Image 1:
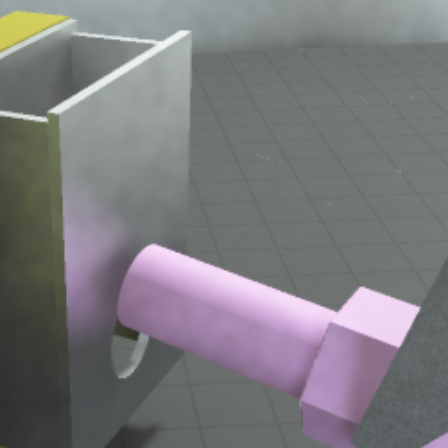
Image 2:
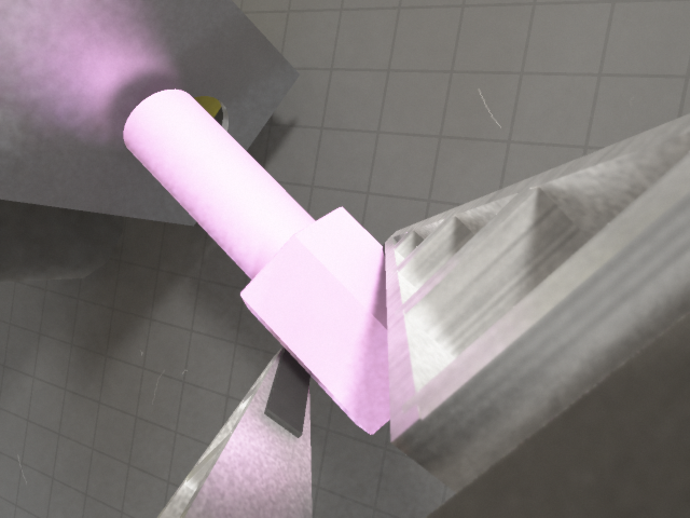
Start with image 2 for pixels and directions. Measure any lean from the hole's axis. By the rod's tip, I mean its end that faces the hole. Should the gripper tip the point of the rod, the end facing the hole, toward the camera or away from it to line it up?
Away from it
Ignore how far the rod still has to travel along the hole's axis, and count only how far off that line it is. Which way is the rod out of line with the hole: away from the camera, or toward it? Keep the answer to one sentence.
It is out of line toward the camera.
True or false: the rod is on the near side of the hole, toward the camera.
True
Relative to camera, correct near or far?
Far
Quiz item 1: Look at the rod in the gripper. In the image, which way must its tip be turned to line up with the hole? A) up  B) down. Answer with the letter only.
B
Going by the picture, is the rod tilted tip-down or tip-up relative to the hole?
tip-up
